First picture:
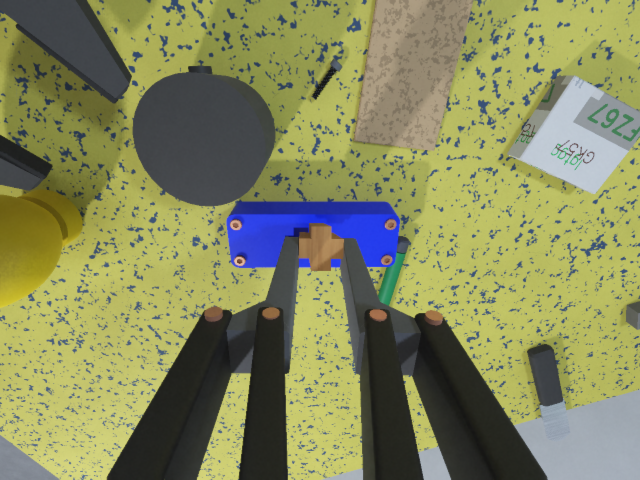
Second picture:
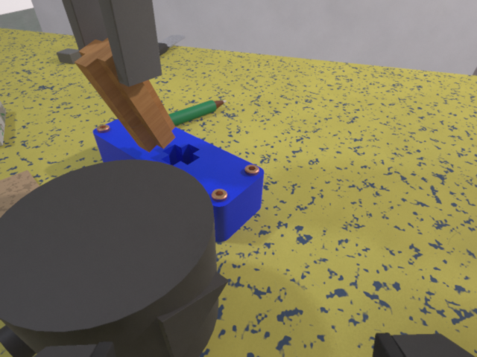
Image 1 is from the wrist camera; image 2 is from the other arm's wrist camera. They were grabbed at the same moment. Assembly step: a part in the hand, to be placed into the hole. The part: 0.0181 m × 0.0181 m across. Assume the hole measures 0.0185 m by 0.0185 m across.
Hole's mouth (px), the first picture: (301, 242)
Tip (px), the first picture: (316, 239)
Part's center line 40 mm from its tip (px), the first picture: (320, 247)
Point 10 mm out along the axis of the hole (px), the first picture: (300, 249)
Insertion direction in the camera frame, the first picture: [-0.03, -0.43, 0.90]
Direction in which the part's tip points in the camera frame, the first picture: [-0.05, -0.08, 1.00]
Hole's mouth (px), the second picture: (180, 154)
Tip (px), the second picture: (157, 136)
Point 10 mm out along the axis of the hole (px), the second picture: (178, 137)
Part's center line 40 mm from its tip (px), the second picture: (109, 64)
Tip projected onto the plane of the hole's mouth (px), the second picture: (160, 153)
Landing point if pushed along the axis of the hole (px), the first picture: (316, 232)

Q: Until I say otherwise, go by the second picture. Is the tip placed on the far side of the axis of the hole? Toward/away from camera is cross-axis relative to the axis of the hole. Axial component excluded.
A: Yes

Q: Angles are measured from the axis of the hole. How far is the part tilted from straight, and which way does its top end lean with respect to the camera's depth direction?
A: 11 degrees, top end toward the camera

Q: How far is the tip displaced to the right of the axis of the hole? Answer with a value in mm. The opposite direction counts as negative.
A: -9.8

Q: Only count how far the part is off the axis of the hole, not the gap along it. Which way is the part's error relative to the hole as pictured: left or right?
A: Left

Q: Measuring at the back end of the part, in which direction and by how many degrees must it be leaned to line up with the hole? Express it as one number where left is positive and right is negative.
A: -17°

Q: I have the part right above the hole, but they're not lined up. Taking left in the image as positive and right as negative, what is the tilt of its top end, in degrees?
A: 17°
